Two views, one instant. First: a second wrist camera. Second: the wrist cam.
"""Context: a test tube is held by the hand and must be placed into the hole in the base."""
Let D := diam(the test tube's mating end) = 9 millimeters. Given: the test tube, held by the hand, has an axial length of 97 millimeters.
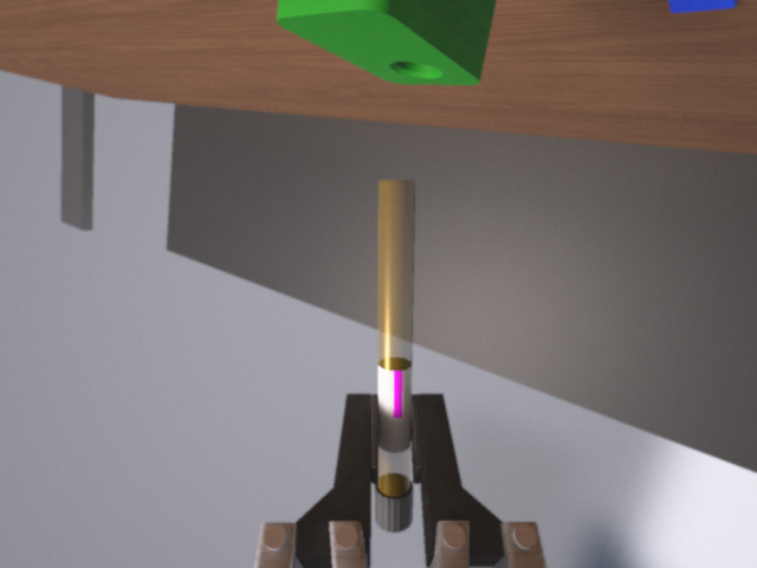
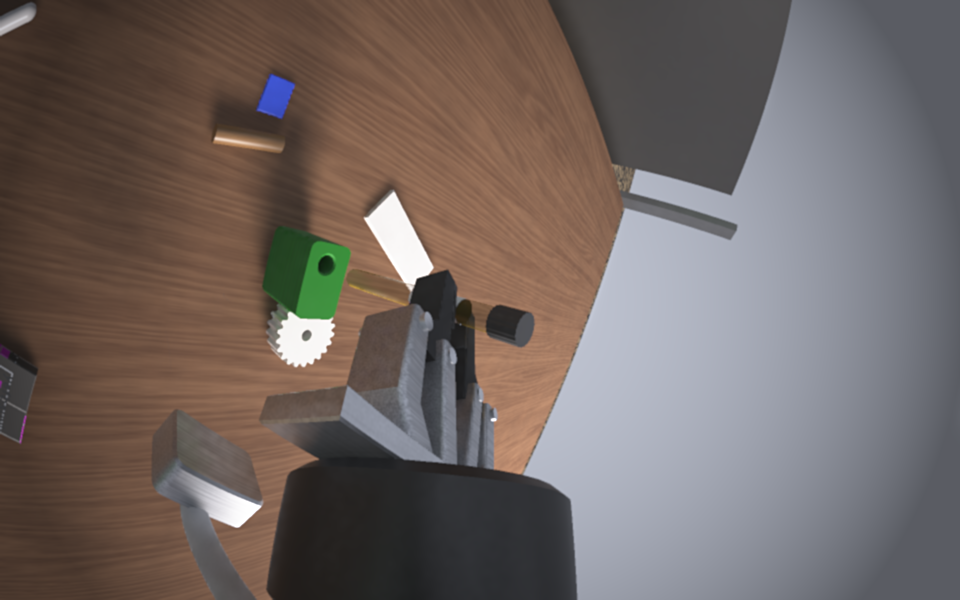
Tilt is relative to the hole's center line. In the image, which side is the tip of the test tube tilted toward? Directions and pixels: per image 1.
Left
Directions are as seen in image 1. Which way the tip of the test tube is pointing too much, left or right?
It points too much to the left.
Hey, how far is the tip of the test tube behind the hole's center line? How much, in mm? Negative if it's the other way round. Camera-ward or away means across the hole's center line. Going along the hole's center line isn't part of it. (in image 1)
0
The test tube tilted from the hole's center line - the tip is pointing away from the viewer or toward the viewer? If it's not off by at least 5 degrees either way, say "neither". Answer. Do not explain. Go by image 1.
neither
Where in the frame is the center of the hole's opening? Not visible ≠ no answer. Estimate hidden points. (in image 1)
[415, 70]
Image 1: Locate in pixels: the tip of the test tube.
[396, 179]
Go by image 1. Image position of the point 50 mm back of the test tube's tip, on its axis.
[395, 371]
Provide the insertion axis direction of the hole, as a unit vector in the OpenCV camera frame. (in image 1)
[0.17, -0.96, -0.22]
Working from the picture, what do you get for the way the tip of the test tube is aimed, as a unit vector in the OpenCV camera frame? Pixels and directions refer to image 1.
[0.00, -0.97, -0.24]
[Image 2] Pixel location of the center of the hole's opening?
[326, 264]
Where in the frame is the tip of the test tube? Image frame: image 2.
[353, 277]
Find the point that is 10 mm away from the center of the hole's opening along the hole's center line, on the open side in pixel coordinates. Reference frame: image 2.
[336, 269]
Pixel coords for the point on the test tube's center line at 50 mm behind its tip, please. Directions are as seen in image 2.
[421, 298]
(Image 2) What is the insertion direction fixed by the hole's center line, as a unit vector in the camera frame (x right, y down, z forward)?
[-0.82, -0.32, 0.48]
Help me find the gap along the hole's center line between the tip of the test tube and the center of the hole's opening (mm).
25 mm
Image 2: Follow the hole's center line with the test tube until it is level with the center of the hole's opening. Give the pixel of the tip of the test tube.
[326, 264]
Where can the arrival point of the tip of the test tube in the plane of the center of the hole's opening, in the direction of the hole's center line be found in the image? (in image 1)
[415, 70]
